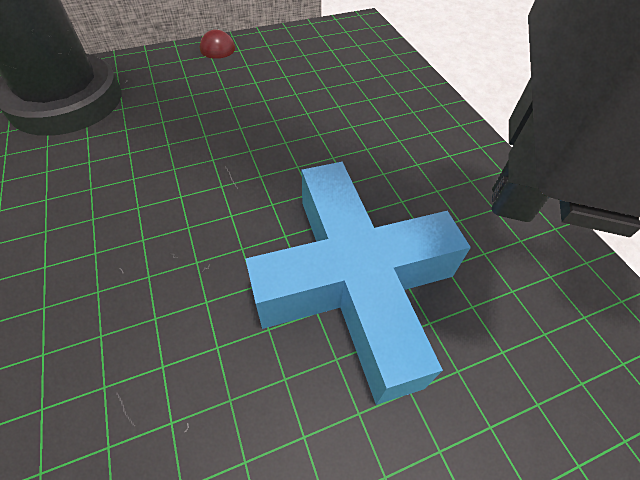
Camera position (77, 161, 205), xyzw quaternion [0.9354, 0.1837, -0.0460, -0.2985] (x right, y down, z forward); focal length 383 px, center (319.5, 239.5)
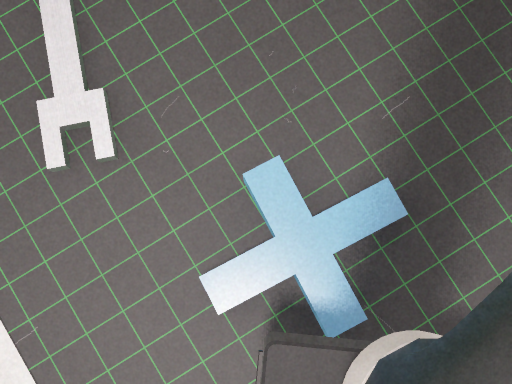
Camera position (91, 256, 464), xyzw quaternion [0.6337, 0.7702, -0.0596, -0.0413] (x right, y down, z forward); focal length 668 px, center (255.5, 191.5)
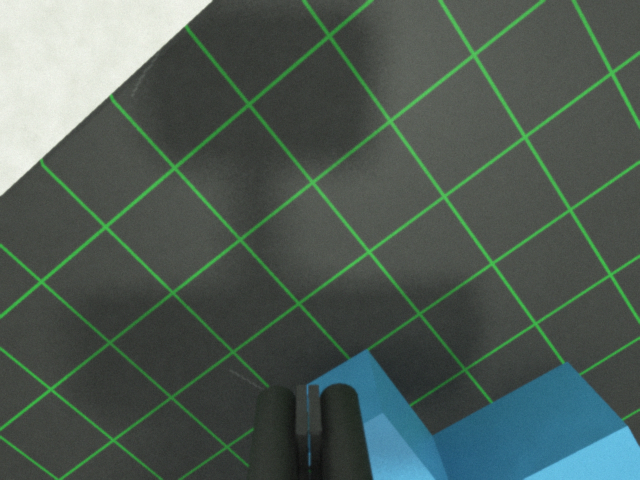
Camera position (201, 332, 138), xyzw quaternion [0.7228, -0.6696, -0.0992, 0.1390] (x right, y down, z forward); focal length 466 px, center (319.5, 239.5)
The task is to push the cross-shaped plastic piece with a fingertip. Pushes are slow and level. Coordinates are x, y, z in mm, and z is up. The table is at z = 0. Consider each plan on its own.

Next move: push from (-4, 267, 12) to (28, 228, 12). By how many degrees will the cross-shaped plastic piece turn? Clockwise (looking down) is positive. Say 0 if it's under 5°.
-34

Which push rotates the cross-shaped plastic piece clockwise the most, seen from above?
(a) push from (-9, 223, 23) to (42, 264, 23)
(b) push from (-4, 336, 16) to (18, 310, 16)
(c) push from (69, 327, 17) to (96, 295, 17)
(c)

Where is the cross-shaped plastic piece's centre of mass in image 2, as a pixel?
(302, 246)
